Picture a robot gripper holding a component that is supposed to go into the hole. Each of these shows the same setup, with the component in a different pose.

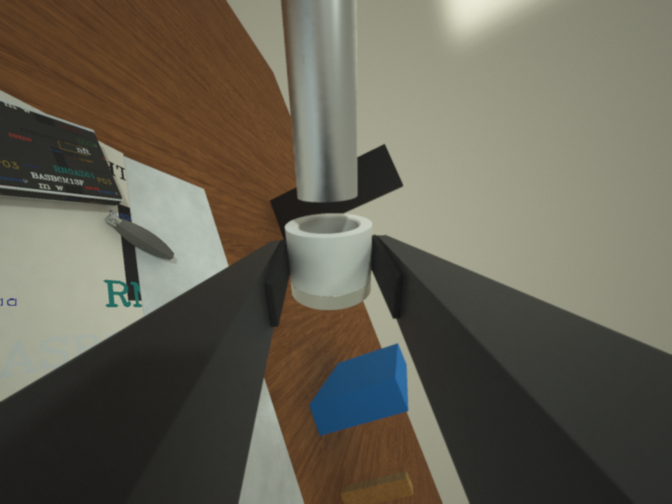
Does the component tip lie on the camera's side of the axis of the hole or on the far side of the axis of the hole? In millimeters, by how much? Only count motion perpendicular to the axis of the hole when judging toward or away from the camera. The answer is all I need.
0.0 mm

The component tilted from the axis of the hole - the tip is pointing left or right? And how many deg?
0.0°

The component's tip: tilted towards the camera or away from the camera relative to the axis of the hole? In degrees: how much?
0.0°
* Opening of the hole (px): (328, 223)

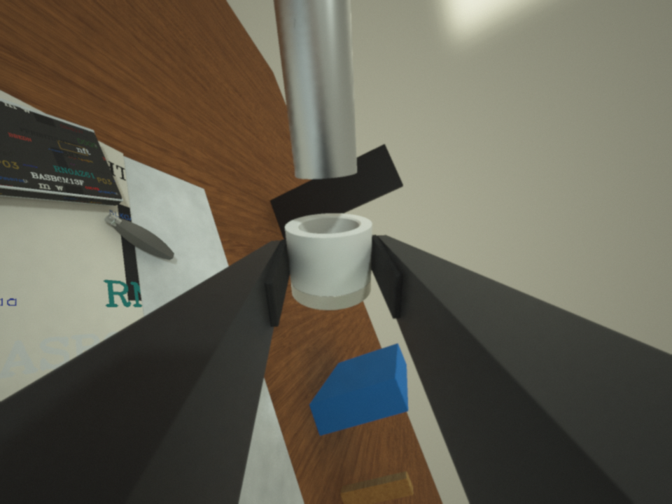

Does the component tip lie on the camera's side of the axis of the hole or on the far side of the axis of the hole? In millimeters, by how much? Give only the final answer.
Camera's side, 0.6 mm

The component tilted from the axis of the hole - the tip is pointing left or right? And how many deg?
Right, 2.1°

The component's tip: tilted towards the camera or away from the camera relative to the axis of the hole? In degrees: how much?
Away, 1.2°
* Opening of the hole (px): (328, 223)

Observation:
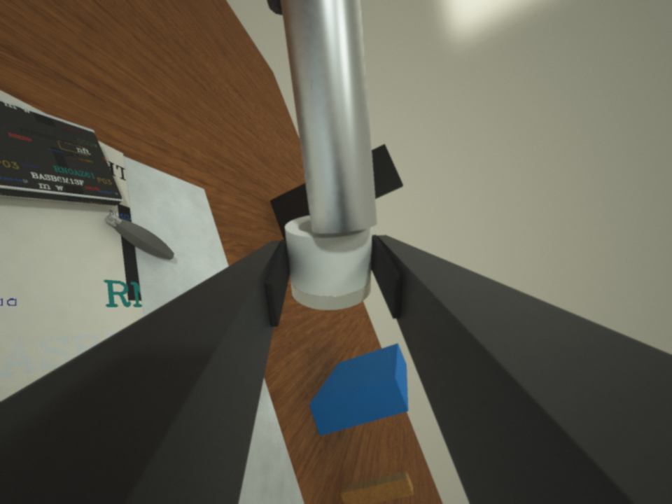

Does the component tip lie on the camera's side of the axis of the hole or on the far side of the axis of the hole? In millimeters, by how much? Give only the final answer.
Camera's side, 13.9 mm

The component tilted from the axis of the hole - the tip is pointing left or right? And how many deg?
Right, 4.6°

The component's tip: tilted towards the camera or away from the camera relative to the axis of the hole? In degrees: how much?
Towards, 7.8°
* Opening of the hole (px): (328, 223)

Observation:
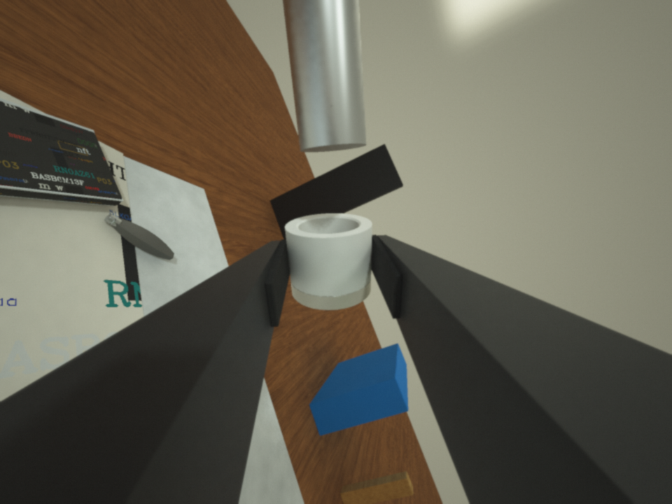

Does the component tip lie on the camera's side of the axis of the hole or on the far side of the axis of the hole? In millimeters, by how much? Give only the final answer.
Camera's side, 4.8 mm

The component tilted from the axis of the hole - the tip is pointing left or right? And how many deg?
Right, 3.0°

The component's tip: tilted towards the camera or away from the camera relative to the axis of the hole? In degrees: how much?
Towards, 5.9°
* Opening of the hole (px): (328, 223)

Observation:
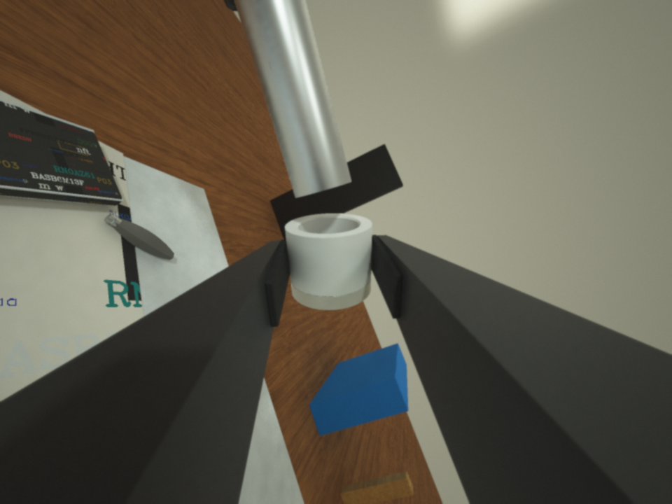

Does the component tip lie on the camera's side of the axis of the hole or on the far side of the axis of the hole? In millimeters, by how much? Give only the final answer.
Far side, 3.4 mm

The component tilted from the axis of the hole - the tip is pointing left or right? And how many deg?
Right, 13.3°

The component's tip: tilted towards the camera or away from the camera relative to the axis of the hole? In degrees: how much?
Towards, 7.3°
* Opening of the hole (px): (328, 223)

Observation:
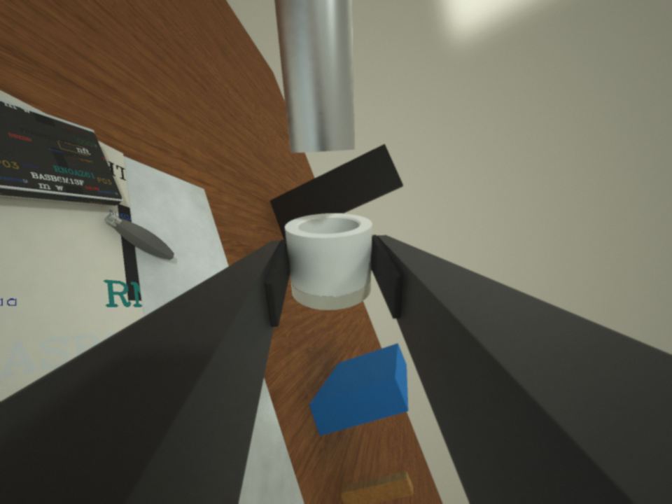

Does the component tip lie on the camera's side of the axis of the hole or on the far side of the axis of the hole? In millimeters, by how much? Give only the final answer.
Camera's side, 2.5 mm

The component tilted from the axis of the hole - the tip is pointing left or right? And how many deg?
Right, 0.9°

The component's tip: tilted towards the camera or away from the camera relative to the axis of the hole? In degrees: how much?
Towards, 0.5°
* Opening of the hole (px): (328, 223)

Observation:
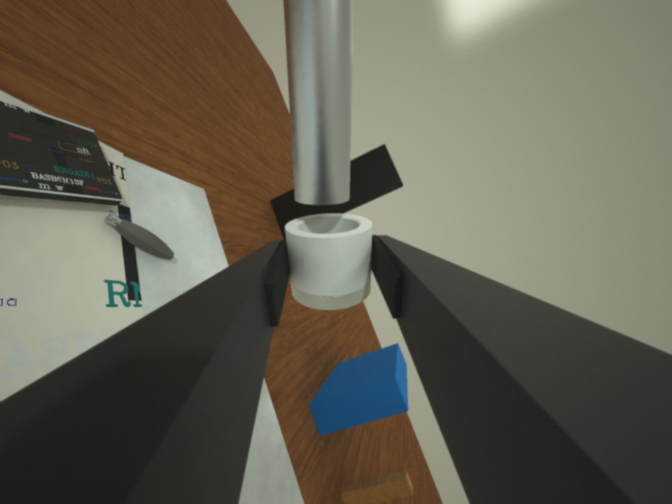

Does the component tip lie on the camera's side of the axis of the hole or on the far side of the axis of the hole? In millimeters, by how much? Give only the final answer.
Far side, 9.9 mm

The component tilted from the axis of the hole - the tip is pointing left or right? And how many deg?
Left, 1.9°

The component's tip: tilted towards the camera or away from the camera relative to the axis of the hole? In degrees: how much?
Away, 1.3°
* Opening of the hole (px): (328, 223)

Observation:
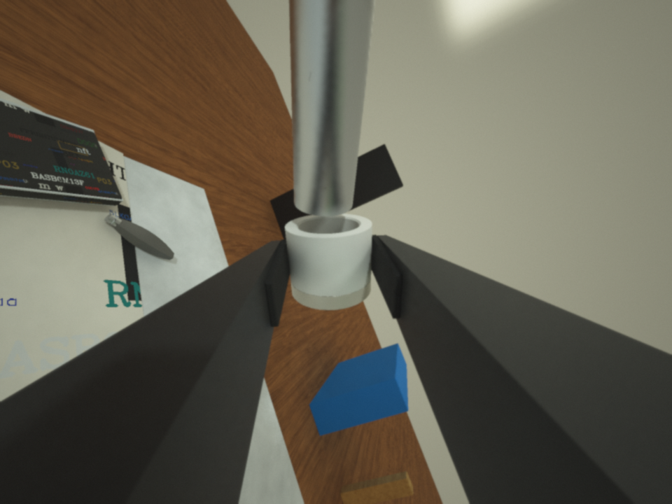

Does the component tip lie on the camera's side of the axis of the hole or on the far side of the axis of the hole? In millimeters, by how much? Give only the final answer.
Far side, 1.6 mm

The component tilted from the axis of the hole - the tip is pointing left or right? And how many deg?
Left, 5.0°

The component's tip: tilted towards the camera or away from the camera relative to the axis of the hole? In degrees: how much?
Away, 14.4°
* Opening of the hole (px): (328, 223)
